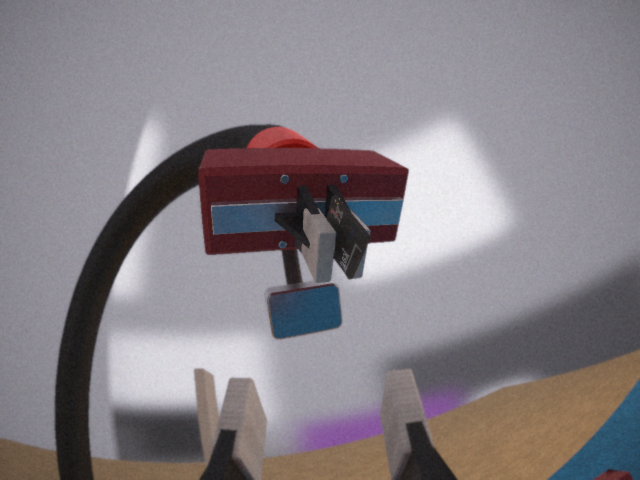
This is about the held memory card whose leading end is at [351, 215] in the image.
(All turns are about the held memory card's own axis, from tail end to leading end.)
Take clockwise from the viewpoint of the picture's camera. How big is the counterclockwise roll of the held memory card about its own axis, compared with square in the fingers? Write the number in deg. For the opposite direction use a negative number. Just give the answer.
20

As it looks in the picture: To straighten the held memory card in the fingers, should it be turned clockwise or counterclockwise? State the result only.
Clockwise

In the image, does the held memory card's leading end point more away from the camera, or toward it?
Toward

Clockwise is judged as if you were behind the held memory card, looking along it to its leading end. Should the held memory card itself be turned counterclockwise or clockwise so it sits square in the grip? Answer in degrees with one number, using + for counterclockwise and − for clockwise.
20

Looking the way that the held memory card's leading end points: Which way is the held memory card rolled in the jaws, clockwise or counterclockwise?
Clockwise
